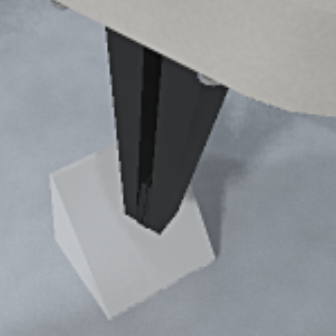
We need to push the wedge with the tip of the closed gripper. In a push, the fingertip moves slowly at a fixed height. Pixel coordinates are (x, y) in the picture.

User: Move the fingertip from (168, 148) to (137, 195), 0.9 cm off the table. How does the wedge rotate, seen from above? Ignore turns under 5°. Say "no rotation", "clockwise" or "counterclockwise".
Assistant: no rotation
